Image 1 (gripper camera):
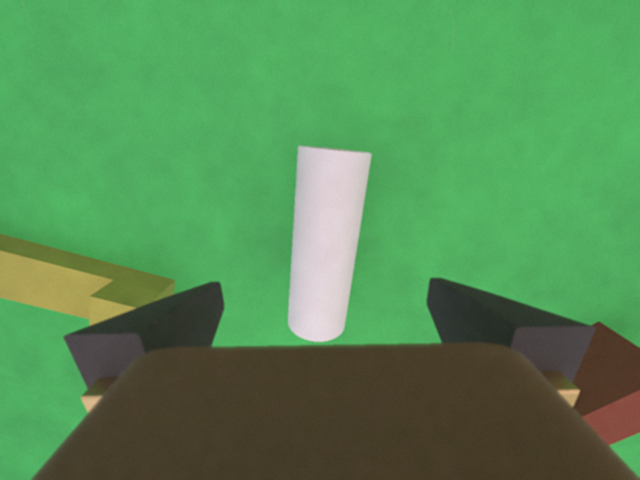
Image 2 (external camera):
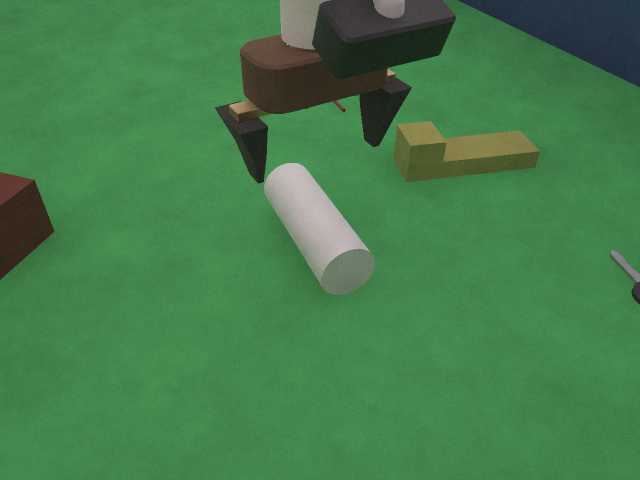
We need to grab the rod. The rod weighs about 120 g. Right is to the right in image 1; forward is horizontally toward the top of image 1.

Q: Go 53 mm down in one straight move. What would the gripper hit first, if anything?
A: Nothing
